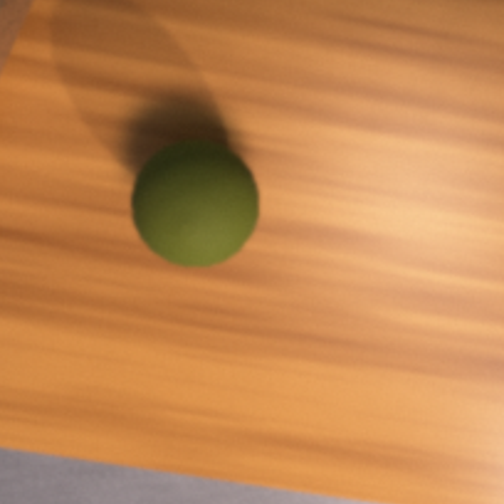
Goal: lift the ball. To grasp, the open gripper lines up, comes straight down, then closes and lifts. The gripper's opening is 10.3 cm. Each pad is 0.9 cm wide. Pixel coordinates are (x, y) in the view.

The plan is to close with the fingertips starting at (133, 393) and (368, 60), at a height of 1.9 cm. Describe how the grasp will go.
It slips out as the fingers close.
